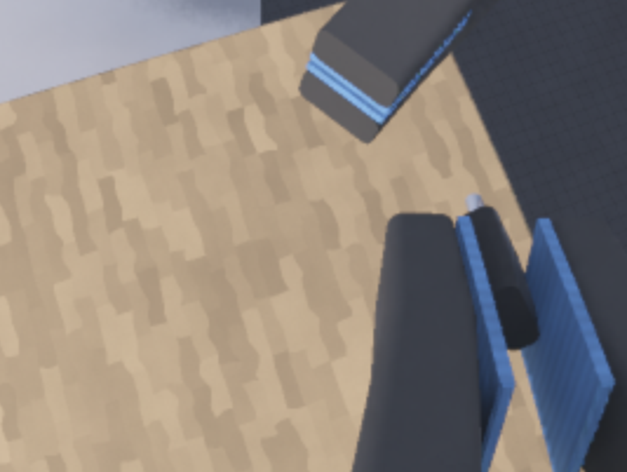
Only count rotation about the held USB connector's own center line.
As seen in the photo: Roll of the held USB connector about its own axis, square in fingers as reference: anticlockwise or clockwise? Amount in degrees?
31° anticlockwise

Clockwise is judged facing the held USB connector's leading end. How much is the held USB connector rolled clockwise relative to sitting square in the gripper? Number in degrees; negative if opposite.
31
